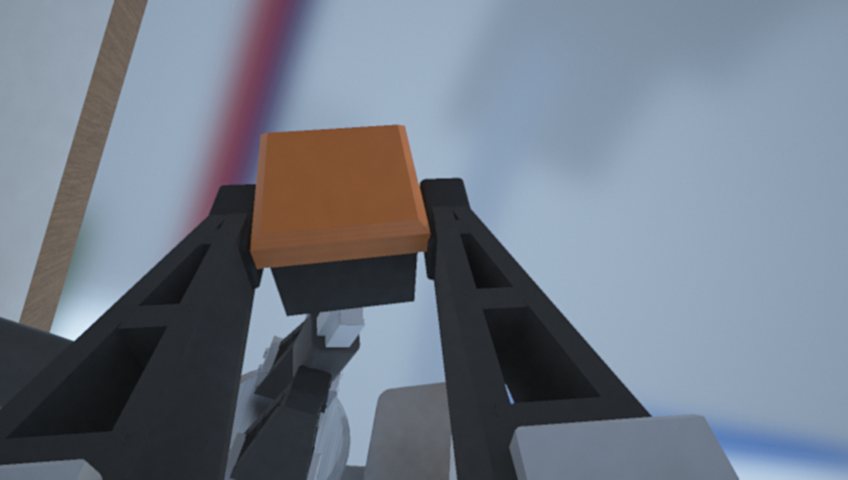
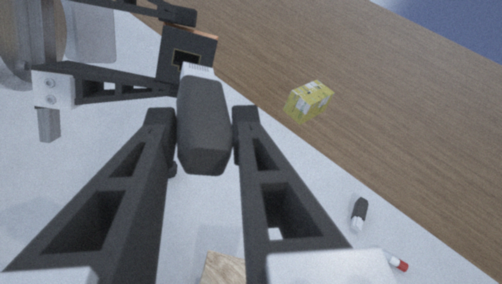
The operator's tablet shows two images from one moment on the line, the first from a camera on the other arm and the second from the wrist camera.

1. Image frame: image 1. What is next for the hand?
Swing the gripped plug's rear end 19° right and 7° to the near side, pivoting on its tip. Move the gripped plug 0.5 mm right and 4.5 mm to the near side. Then slide it straight in.
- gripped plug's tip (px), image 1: [351, 304]
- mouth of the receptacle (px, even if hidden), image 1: [347, 257]
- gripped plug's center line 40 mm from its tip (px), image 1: [316, 358]
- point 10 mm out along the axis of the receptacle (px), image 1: [350, 284]
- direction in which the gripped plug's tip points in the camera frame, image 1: [0.39, -0.55, -0.74]
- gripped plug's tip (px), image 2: [196, 72]
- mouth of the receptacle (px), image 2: [186, 60]
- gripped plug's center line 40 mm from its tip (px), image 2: [204, 141]
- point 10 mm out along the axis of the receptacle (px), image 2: [185, 62]
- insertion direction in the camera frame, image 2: [-0.19, -0.38, 0.90]
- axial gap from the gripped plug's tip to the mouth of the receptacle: 25.6 mm
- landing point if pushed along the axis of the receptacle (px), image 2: [195, 63]
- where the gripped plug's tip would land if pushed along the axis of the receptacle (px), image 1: [343, 241]
